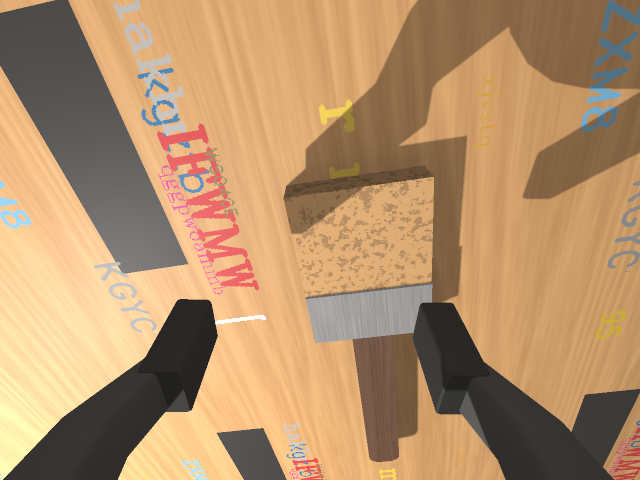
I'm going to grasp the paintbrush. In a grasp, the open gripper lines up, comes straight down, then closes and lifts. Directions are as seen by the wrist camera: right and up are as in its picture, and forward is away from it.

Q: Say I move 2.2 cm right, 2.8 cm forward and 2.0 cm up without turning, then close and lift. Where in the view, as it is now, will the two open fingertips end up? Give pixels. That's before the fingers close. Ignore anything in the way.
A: (290, 252) and (448, 255)

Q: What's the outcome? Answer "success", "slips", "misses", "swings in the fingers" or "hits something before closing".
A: success
